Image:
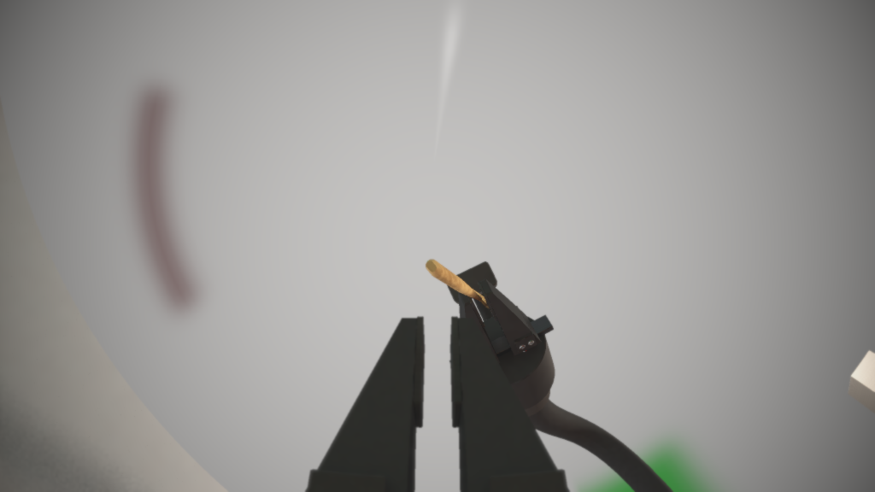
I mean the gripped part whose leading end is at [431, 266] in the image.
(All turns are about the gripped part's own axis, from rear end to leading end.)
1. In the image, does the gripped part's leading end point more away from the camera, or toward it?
Toward
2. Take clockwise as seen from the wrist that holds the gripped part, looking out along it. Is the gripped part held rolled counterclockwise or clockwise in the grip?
Clockwise
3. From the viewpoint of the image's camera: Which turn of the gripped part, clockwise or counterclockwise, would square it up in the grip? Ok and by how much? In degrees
16° clockwise
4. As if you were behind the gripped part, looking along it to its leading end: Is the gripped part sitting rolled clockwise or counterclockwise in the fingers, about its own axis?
Clockwise
